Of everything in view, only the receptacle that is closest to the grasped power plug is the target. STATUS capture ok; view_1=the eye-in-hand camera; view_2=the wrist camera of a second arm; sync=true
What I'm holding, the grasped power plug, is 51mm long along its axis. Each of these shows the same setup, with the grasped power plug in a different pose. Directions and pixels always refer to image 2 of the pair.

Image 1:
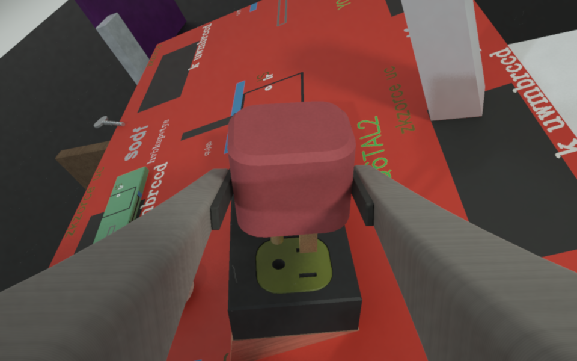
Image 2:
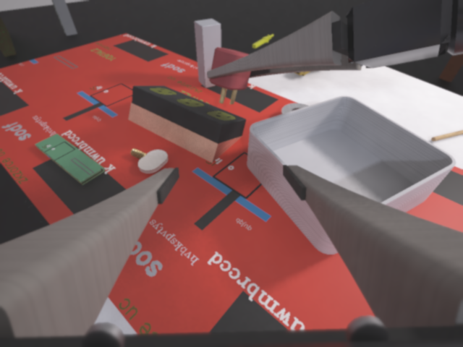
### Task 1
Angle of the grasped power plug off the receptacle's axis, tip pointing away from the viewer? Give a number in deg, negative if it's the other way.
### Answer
0
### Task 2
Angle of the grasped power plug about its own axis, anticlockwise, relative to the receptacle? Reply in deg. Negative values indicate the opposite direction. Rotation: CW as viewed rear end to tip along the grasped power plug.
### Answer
0
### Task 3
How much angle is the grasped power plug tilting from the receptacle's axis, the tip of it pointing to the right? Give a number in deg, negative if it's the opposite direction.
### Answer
0
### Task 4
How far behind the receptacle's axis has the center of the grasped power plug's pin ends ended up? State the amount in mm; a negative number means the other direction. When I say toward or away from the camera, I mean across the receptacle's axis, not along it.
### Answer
-0.1

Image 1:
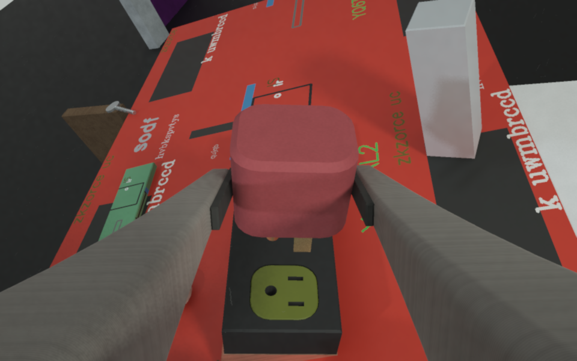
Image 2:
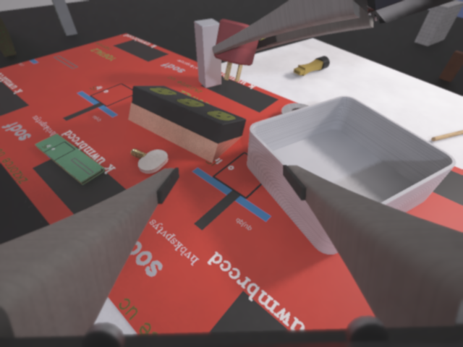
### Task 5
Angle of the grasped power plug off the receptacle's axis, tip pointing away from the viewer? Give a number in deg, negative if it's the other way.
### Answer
0
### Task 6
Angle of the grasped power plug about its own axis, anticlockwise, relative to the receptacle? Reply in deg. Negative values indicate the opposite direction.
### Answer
0
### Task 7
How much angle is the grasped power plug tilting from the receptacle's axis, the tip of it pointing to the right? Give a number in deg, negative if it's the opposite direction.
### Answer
0
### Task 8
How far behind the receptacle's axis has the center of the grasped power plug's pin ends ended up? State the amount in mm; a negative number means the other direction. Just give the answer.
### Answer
0.0

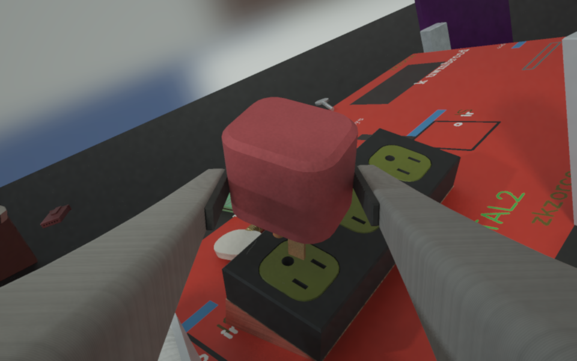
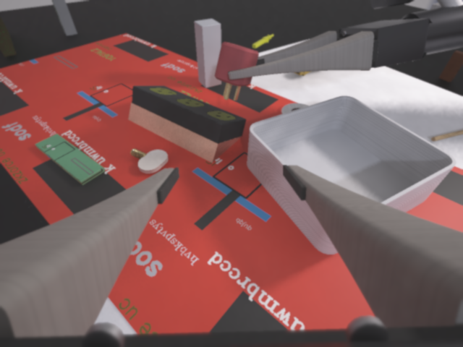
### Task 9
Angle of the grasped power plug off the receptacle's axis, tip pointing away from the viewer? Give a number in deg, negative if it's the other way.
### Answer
0
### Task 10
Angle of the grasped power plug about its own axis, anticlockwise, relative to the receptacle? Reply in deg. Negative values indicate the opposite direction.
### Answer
9
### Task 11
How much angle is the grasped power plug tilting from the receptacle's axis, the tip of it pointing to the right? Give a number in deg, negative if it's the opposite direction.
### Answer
-2
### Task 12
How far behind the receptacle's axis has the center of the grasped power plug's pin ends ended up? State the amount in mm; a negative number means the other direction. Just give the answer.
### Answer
-2.0

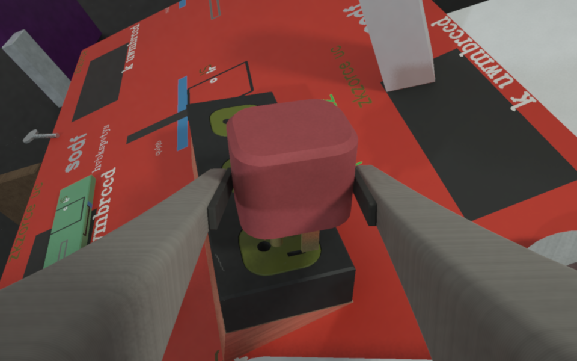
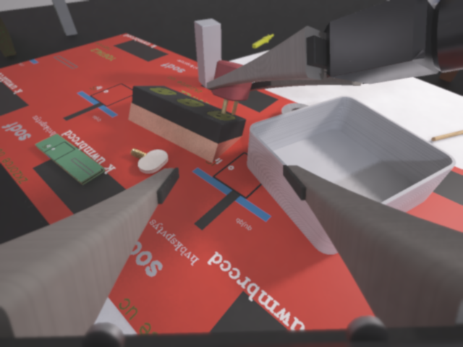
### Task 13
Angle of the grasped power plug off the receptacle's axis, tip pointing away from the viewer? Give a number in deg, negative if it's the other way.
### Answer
-1
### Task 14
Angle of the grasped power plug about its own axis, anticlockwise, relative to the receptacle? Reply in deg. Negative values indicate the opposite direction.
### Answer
-1
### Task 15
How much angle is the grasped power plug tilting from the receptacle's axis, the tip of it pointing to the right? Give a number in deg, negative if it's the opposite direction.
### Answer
0
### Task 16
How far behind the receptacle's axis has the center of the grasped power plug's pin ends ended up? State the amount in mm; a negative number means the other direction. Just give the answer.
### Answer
2.6

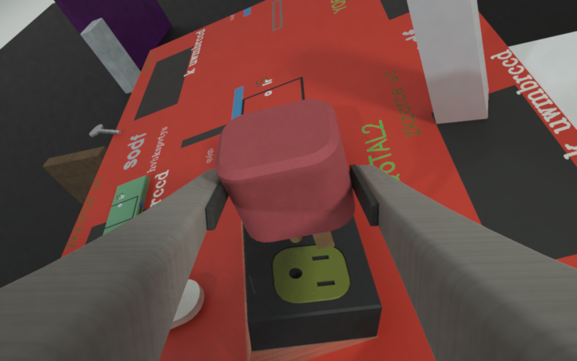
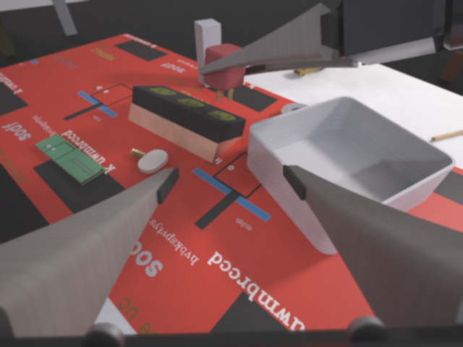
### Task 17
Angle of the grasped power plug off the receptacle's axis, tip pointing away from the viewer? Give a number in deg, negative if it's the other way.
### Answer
13
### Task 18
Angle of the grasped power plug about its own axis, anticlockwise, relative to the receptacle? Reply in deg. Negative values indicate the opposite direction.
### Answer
-6
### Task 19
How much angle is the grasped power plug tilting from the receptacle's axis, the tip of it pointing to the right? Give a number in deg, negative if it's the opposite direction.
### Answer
6
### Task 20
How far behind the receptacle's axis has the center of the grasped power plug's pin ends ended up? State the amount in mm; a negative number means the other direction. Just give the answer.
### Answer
3.1
